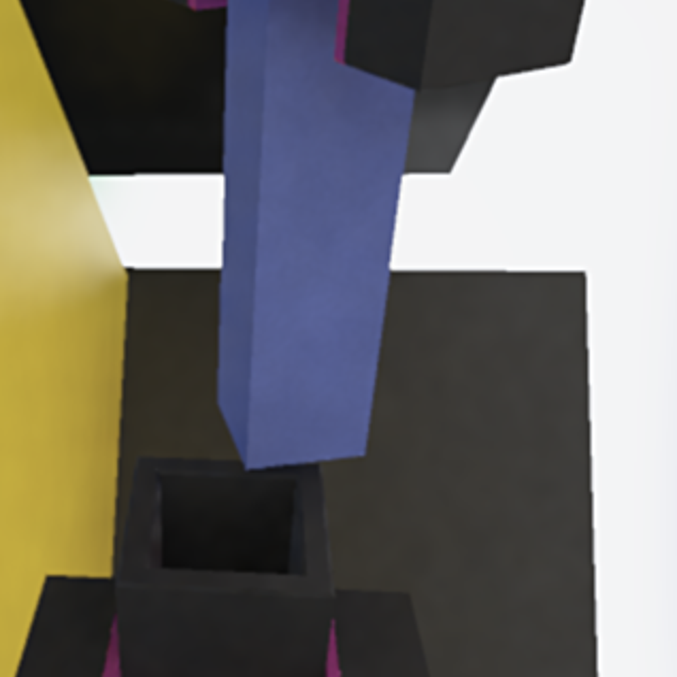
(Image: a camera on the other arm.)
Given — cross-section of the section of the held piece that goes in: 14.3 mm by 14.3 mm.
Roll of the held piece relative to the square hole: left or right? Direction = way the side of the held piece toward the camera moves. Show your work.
Across its tip, its midline runs from [235, 436] to [339, 424]
Matched to the square hole, that would run from [233, 428] to [342, 432]
So it's rolled about 15° right
=> right
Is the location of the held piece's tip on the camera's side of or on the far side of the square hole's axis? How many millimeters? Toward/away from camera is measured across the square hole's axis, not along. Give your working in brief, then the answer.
Tip at [287, 430], square hole at [226, 518]
Gap along the axis ≈ 2.4 mm
Pushed straight in, it lands at [286, 445]
Its miss has a component of 75.9 px away from the camera
Scale that way ≈ 5.22 px/mm
Offset = 75.9 / 5.22 = 14.5 mm
=> far side, 14.5 mm
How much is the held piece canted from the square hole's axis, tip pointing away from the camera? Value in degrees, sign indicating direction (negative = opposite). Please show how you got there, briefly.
Tip at [287, 430]
30 mm back along its center line: [306, 196]
If it were straight, that would be at [306, 196]
The difference has a component of 0.0 px towards the camera
At about 3.57 px/mm, that's 0.0 / 3.57 = 0.0 mm
Its tail end leans asin(0.0 / 30) = 0° that way
=> 0
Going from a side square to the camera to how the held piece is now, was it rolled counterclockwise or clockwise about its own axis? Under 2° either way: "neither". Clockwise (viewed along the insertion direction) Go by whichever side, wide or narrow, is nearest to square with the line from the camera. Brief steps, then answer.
Across its tip, its midline runs from [235, 436] to [339, 424]
Square to the camera, that would run from [233, 426] to [343, 434]
So it's rolled about 19° counterclockwise
=> counterclockwise
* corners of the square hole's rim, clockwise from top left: [160, 471], [296, 476], [302, 572], [148, 564]
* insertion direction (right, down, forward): [0.03, 0.82, 0.57]
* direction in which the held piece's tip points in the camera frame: [0.03, 0.82, 0.57]
